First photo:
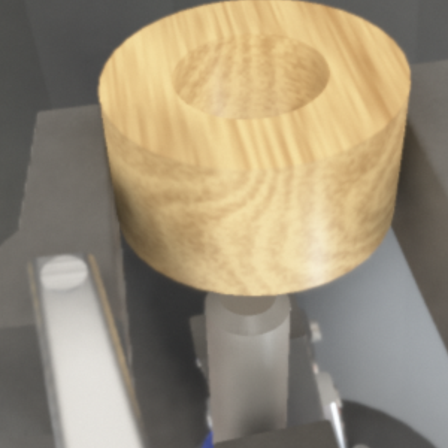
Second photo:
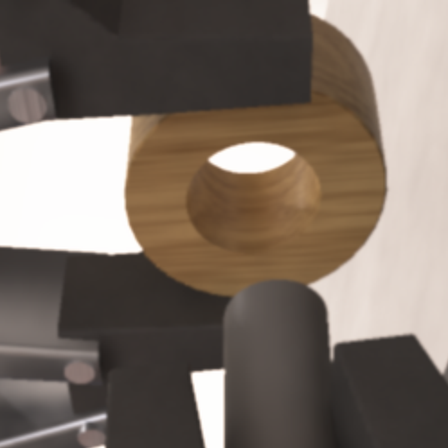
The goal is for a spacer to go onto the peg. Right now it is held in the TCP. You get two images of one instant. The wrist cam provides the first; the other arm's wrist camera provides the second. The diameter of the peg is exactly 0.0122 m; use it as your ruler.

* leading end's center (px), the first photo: [250, 197]
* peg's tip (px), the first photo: [247, 294]
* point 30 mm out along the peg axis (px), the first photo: [245, 126]
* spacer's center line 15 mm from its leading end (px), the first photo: [249, 100]
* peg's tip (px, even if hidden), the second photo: [275, 306]
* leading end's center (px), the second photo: [252, 201]
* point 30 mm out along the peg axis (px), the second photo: [270, 158]
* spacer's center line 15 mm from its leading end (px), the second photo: [251, 135]
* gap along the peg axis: 21 mm
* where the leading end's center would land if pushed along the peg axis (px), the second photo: [254, 306]
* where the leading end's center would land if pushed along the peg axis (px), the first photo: [251, 307]

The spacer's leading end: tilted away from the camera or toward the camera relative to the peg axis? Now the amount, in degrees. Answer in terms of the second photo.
toward, 0.2 degrees

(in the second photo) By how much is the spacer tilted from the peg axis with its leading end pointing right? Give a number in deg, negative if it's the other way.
0.1

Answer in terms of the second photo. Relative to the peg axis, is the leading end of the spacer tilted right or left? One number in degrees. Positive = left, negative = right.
-0.1
